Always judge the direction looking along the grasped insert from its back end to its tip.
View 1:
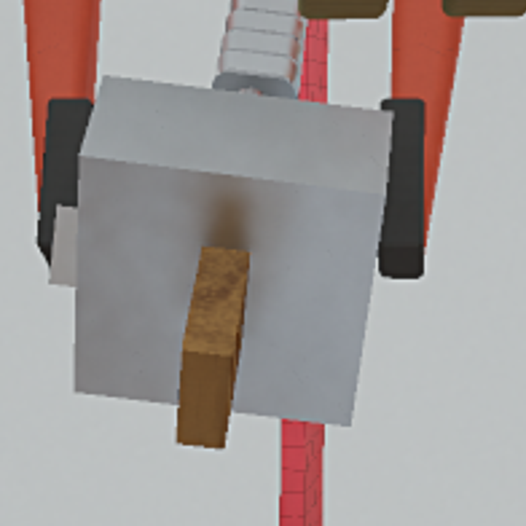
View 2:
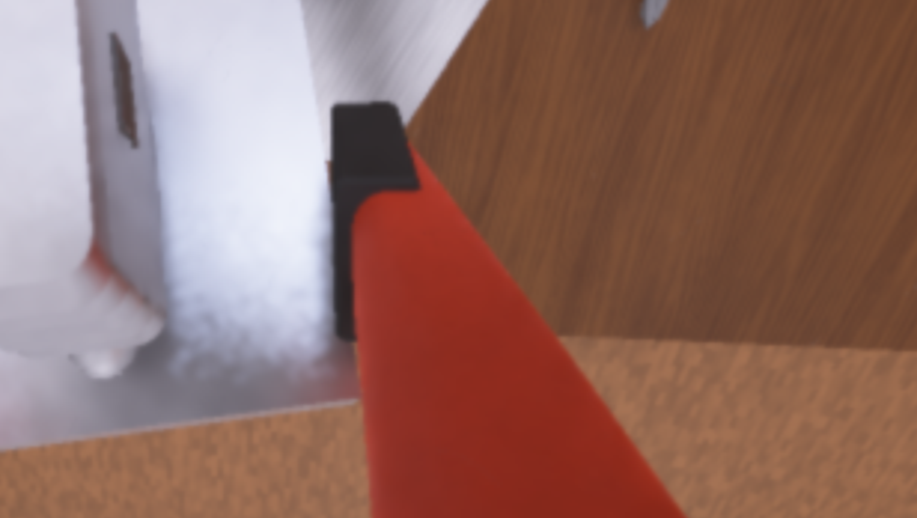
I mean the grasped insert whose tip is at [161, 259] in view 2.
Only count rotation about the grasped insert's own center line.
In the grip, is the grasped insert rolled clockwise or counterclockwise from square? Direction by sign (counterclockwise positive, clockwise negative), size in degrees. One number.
8
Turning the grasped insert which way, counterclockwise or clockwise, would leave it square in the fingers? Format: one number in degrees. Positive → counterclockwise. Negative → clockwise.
-8
